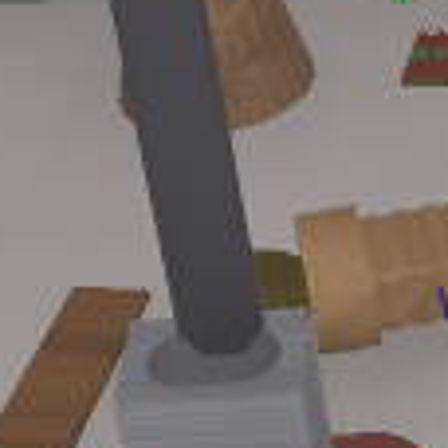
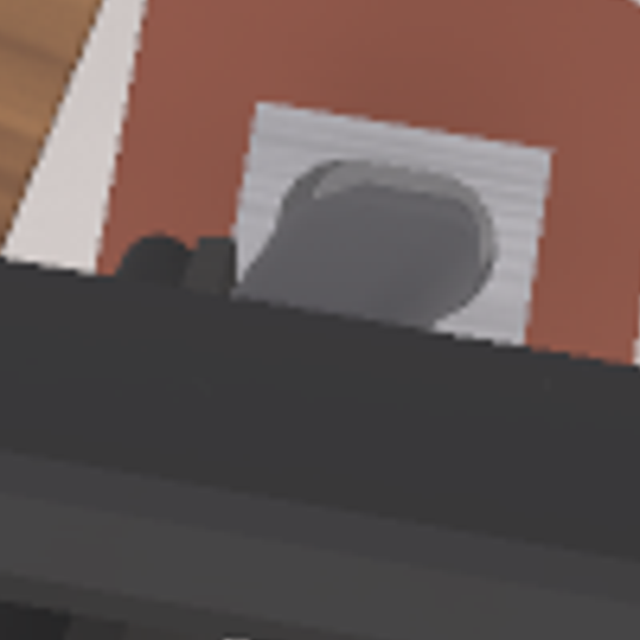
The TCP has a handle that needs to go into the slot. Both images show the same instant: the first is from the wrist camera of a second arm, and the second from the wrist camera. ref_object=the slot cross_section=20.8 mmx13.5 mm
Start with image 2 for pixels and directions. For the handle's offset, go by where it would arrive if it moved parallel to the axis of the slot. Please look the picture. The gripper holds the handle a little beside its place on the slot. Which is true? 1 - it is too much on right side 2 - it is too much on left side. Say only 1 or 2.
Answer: 1
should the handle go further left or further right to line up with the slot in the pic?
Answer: further left
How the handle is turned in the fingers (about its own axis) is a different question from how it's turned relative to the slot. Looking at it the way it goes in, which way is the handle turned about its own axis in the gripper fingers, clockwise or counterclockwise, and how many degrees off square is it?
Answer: 9° clockwise
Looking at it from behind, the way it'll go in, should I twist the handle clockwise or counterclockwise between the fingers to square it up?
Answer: counterclockwise
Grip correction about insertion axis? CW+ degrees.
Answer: -9°
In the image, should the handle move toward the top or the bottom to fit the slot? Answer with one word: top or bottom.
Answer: bottom
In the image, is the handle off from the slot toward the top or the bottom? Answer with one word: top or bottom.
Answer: top
